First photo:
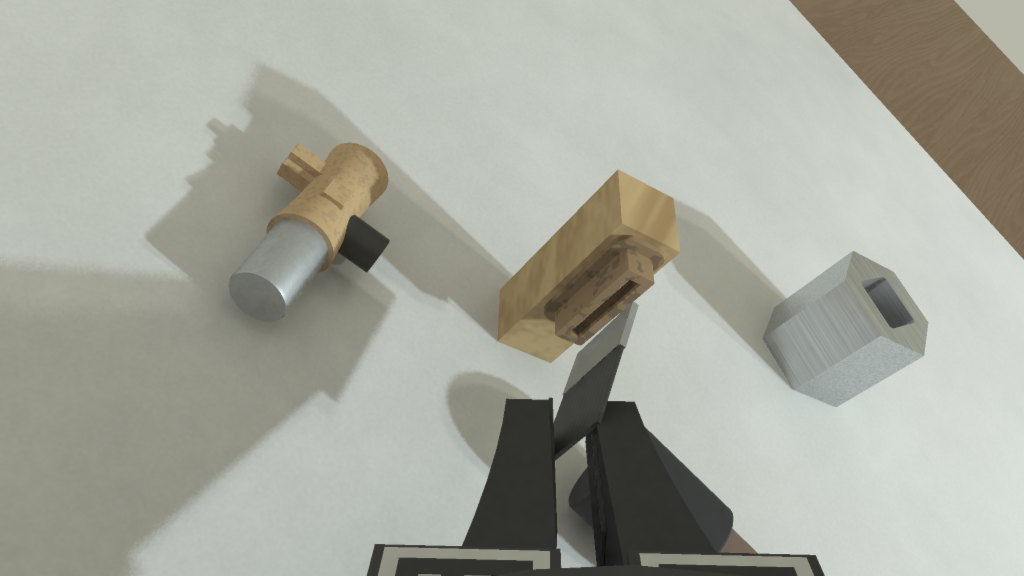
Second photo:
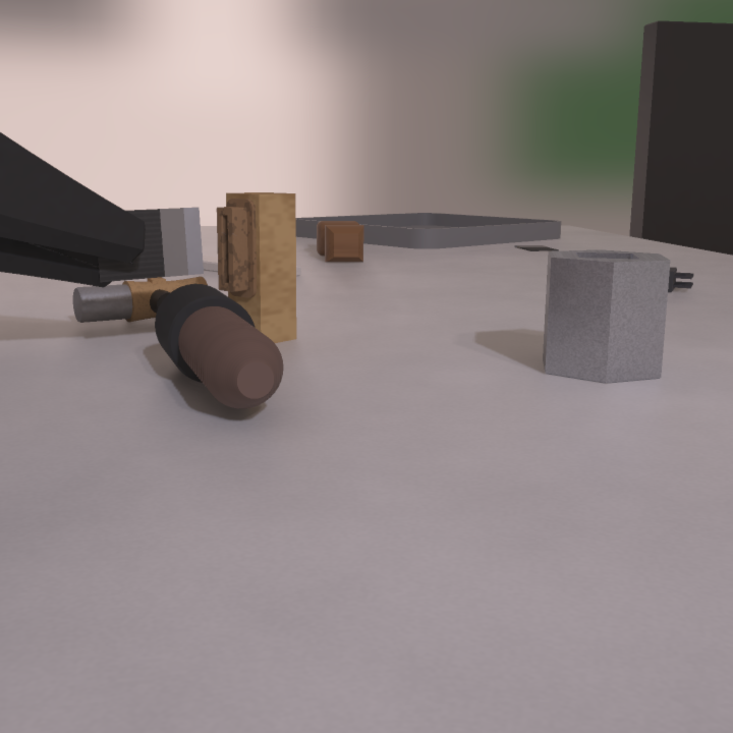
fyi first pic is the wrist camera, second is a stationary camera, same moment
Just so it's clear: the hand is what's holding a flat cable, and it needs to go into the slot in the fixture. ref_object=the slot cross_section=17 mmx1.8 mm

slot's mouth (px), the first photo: (603, 309)
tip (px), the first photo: (607, 330)
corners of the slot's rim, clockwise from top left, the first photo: (570, 333), (629, 281), (638, 285), (578, 336)
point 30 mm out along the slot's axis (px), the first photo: (610, 465)
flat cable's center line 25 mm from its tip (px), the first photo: (568, 444)
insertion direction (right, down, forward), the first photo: [0.03, -0.76, 0.65]
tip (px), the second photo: (200, 240)
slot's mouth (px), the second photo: (225, 249)
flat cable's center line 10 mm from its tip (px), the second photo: (161, 243)
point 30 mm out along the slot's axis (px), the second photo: (125, 258)
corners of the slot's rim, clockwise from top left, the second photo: (221, 215), (226, 215), (228, 283), (223, 282)
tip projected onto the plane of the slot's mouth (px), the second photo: (221, 239)
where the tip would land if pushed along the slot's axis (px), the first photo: (605, 298)
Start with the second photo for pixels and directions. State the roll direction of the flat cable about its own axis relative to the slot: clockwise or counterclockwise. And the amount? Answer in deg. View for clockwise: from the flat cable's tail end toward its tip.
counterclockwise, 3°
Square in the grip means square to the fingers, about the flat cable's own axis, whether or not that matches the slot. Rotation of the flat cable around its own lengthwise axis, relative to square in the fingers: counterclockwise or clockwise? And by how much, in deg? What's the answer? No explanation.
clockwise, 31°
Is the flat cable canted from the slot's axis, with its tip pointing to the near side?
yes
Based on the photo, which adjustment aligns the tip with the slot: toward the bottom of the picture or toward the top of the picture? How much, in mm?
down, 3 mm
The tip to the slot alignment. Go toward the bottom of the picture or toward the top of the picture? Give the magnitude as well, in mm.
down, 3 mm
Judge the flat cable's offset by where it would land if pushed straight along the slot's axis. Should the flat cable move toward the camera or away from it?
toward
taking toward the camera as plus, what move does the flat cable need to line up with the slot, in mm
+1 mm
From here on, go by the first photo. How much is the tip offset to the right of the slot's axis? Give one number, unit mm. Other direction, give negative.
0
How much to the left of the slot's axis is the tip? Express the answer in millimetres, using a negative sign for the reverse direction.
0
